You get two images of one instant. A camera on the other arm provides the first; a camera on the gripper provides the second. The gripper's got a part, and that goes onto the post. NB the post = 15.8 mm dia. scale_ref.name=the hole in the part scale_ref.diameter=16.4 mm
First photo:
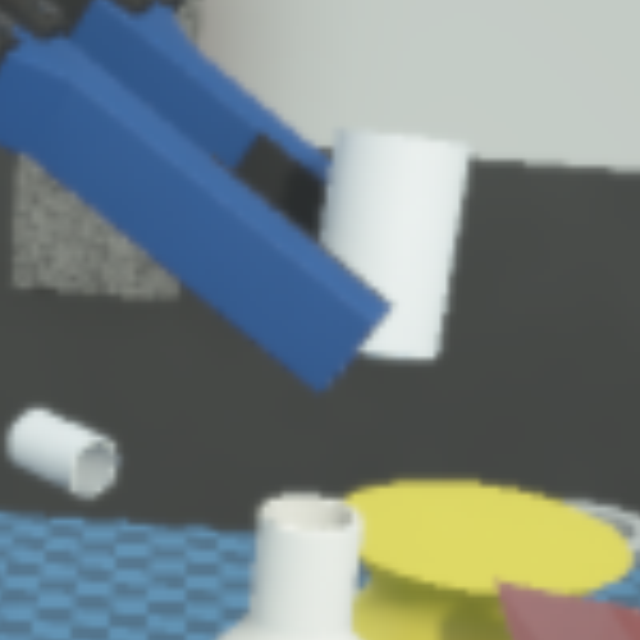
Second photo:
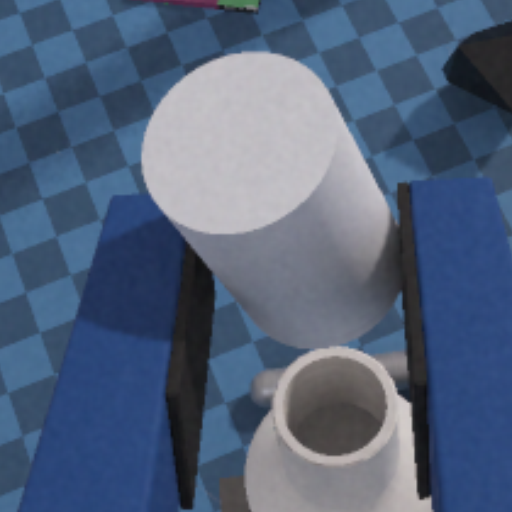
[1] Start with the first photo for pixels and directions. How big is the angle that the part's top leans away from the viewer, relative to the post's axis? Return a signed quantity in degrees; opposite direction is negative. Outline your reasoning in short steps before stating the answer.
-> If it were straight, the part would be seen about 74° from end-on
It's seen about 86° from end-on
Its top leans 86 - 74 = 12° away from the viewer, so its leading end points toward the viewer
Final answer: +12

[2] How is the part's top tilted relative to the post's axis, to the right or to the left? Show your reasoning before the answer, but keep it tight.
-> Leading end at [370, 349]
30 mm back along its center line: [402, 142]
If it were straight, that would be at [395, 145]
The difference has a component of 7.0 px to the right
At about 7.06 px/mm, that's 7.0 / 7.06 = 1.0 mm
Its top leans asin(1.0 / 30) = 2° that way, so its leading end points to the left
Final answer: Right

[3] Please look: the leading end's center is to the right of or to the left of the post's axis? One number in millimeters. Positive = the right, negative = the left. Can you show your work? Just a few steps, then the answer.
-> Leading end at [370, 349], post at [311, 513]
Gap along the axis ≈ 27.3 mm
Pushed straight on, it lands at [348, 521]
Its miss has a component of 37.5 px to the right
Scale that way ≈ 6.6 px/mm
Offset = 37.5 / 6.6 = 5.7 mm
Final answer: +5.7

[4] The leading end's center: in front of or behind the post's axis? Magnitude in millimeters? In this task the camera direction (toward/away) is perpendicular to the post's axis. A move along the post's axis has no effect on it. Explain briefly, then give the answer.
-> The first photo: leading end at [370, 349], post at [311, 513]
The second photo: leading end at [322, 267], post at [334, 405]
Let g be the gap along the axis, d the offset away from the first photo's camera, and s the offset to the right in the first photo
s ≈ 5.7 mm
In the first photo it looks 25.0 mm out along the axis: 0.94 g + 0.35 d = 25.0
In the second photo it looks 0.4 mm across the axis (right is positive): -0.98 d - 0.18 s = 0.4
Solving: g = 27.1 mm, d = -1.5 mm
Final answer: 1.5 mm in front
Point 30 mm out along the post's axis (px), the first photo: [333, 324]
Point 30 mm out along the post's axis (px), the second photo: [323, 306]
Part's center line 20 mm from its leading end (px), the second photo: [270, 189]
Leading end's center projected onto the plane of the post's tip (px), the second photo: [332, 360]

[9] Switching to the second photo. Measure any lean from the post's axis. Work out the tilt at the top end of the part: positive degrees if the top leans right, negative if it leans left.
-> -12°
